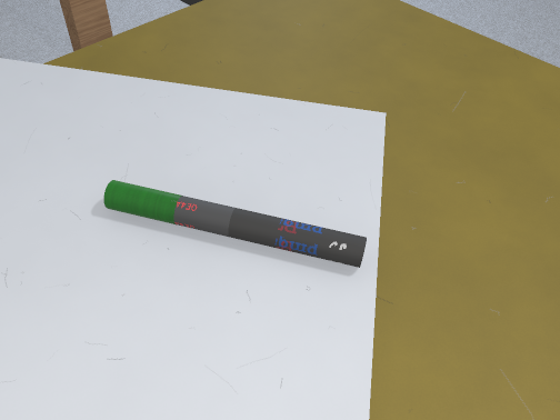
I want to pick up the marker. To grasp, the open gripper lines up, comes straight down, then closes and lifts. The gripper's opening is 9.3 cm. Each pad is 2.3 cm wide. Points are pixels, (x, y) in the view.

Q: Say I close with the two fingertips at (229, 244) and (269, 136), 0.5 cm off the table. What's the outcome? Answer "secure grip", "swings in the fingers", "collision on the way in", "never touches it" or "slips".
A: secure grip
